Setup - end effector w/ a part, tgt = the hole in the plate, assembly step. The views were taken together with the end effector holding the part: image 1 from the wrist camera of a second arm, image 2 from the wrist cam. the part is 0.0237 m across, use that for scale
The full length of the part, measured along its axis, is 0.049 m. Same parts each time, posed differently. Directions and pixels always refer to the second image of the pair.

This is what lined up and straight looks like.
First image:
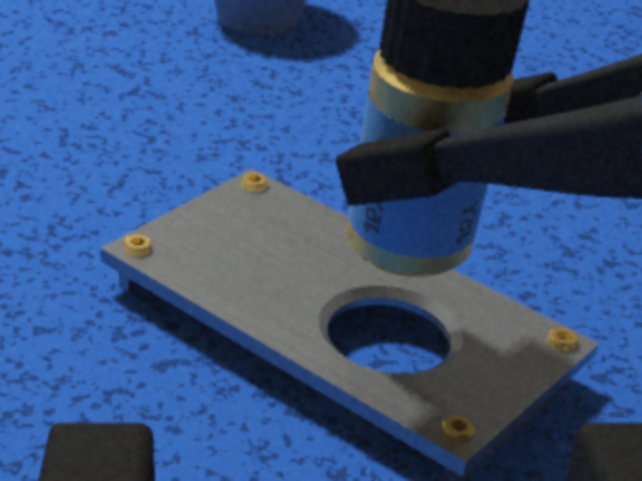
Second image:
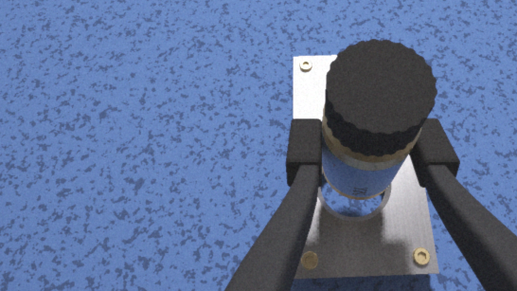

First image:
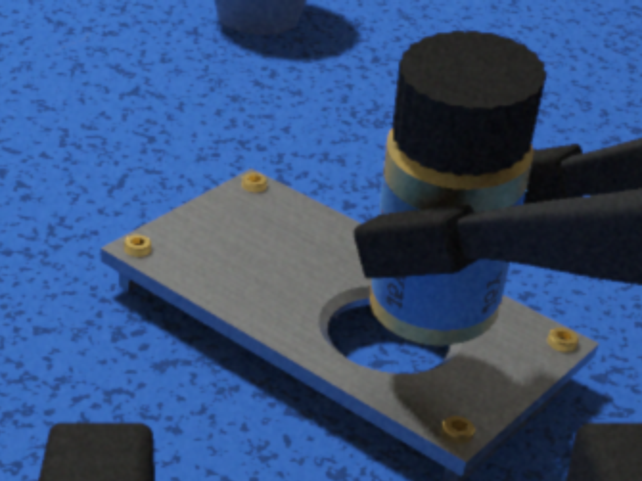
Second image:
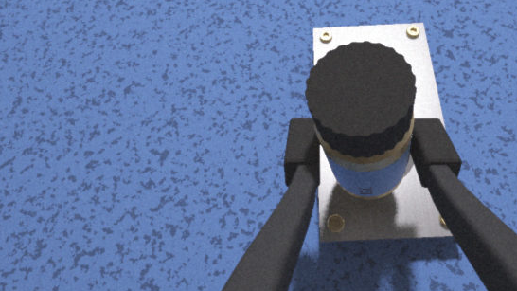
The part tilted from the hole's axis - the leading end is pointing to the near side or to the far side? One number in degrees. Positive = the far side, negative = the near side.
+3
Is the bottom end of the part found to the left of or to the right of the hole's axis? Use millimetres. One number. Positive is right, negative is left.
-1
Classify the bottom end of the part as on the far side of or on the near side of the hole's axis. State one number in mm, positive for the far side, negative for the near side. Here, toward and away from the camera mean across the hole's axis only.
-12
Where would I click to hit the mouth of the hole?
(377, 148)
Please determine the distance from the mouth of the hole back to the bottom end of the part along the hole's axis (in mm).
13

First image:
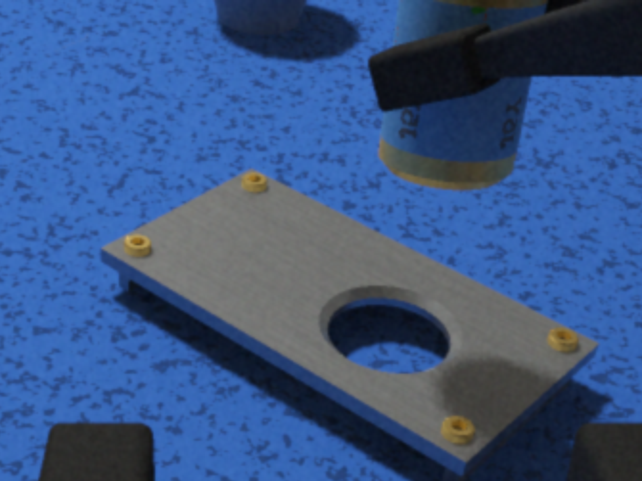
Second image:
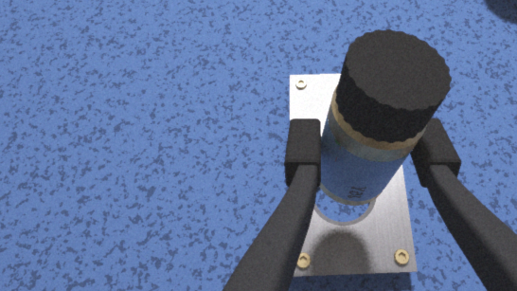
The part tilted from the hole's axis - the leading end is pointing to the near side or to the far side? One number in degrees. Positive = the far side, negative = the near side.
-10
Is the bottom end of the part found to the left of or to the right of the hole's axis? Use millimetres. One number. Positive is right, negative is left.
+1
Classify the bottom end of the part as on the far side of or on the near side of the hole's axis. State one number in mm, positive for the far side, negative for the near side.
-4
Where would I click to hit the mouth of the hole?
(342, 191)
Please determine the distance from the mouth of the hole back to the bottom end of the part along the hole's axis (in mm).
37

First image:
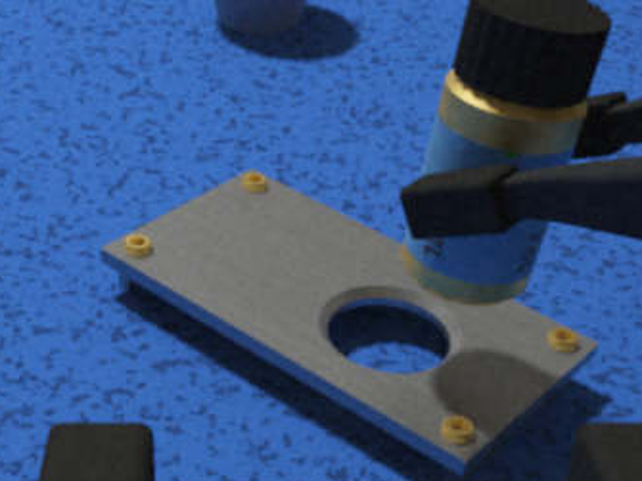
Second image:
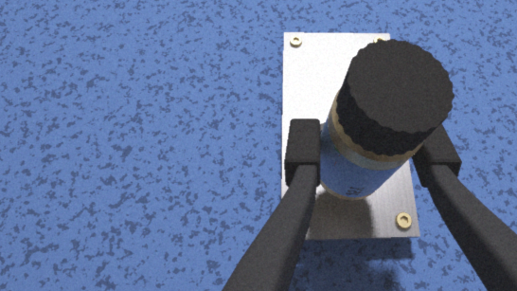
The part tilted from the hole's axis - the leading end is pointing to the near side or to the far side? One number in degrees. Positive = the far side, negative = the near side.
-2
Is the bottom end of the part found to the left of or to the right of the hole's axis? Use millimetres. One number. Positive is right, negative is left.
+4
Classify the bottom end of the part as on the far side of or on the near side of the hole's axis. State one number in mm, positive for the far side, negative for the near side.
-12
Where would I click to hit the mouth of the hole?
(340, 152)
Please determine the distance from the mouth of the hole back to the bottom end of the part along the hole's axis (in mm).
18

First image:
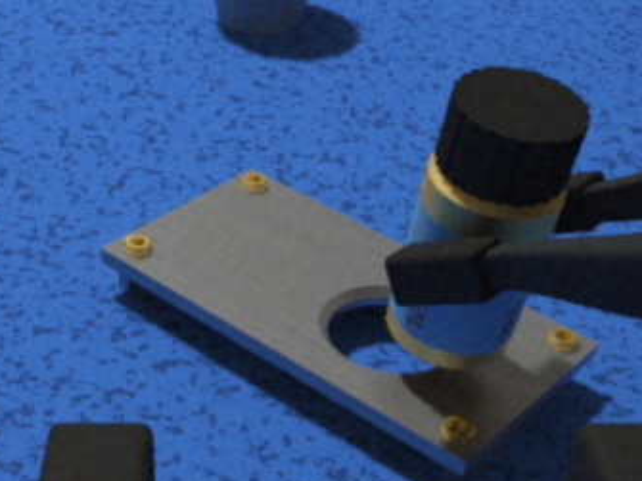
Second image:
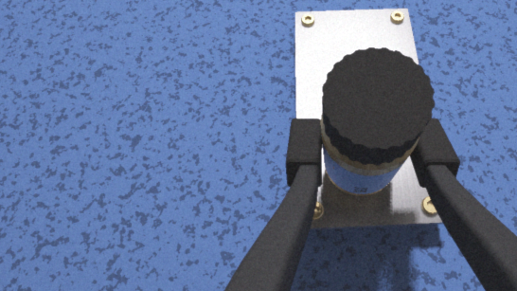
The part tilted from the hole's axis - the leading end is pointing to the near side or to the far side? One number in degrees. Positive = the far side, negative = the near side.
+5
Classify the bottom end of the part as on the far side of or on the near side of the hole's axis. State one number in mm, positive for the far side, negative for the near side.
-13
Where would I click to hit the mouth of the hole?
(358, 134)
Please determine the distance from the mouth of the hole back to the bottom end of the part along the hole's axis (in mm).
6

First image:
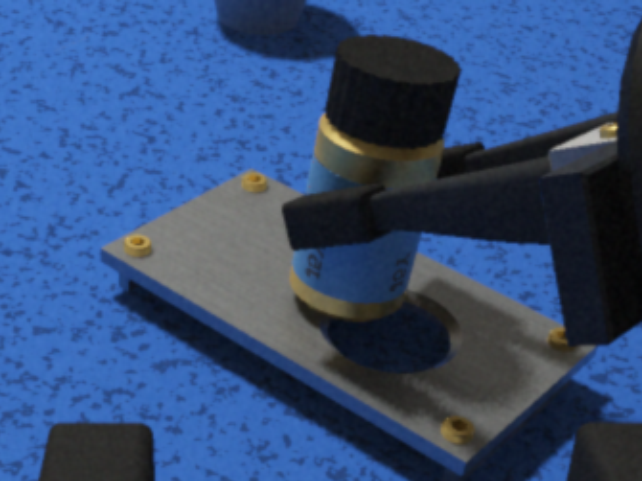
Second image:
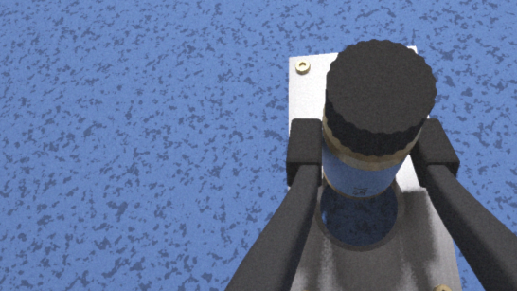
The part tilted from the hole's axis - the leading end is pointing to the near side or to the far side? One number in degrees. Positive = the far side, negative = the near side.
0
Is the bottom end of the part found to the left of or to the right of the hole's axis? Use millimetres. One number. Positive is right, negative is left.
0
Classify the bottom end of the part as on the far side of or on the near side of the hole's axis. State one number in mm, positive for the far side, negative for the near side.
+12
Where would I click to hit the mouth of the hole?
(358, 203)
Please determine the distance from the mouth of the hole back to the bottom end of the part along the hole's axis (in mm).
1
